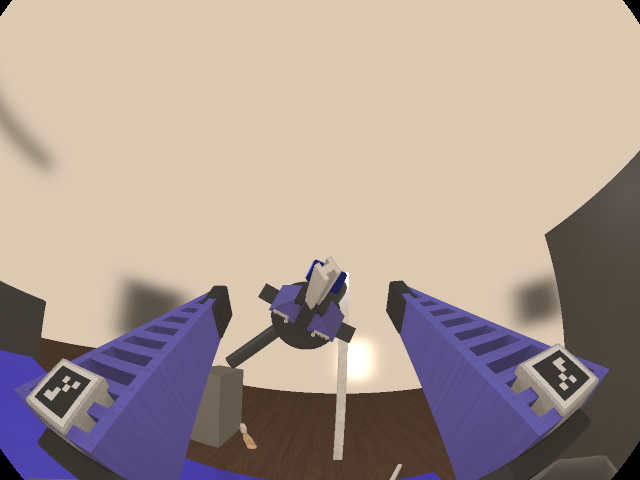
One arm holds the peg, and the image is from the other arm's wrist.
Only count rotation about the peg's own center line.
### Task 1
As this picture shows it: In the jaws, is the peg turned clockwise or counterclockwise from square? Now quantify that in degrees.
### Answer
32° clockwise
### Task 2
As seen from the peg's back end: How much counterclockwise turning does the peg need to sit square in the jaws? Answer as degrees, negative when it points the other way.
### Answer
-32
